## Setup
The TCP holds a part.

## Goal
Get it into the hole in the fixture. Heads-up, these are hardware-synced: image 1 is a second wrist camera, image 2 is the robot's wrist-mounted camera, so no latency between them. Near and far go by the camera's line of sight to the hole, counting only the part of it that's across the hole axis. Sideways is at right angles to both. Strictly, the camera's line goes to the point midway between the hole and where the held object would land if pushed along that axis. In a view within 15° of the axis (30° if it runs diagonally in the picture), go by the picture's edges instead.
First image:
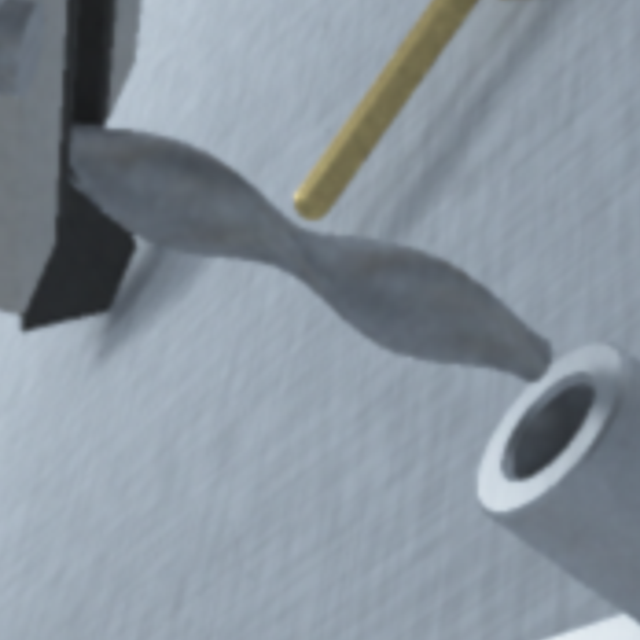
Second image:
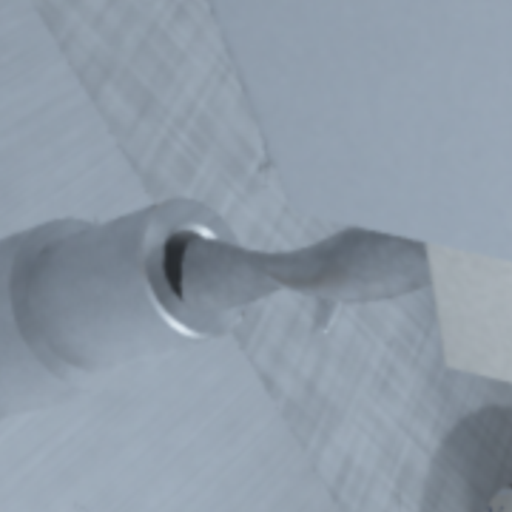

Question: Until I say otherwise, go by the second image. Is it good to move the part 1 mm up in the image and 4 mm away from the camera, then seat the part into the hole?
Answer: No. Tilt the part's tail end 11° up in the image and 8° towards the camera, pivoting on its leading end. Then make that move, and slide it straight in.
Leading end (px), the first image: (536, 360)
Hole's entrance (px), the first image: (547, 427)
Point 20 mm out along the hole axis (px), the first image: (309, 252)
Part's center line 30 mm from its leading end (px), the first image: (120, 171)
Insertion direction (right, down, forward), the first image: [0.81, 0.55, 0.21]
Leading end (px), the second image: (192, 275)
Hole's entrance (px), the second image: (198, 267)
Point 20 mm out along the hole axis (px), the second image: (347, 218)
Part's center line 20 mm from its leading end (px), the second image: (374, 262)
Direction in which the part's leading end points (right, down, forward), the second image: [-0.91, 0.00, 0.41]
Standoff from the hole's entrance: 3 mm
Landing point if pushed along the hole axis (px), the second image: (173, 281)
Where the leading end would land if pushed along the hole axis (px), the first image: (566, 382)
